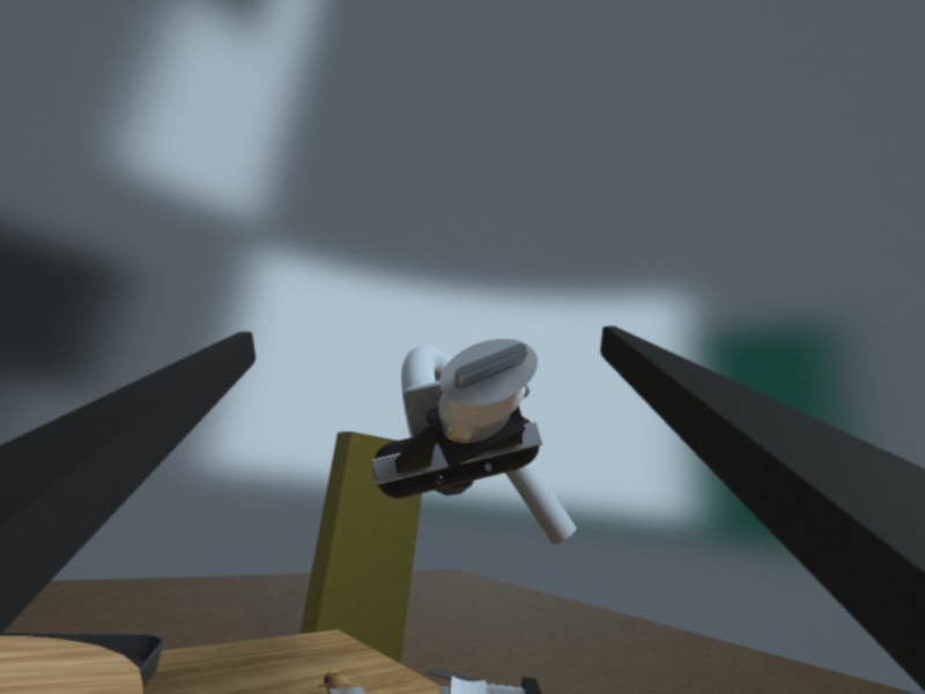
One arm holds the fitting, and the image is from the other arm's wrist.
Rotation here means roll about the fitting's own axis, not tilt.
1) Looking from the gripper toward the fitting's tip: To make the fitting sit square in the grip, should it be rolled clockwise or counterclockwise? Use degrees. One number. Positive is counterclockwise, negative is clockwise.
10.9
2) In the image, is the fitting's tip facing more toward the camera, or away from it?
Toward
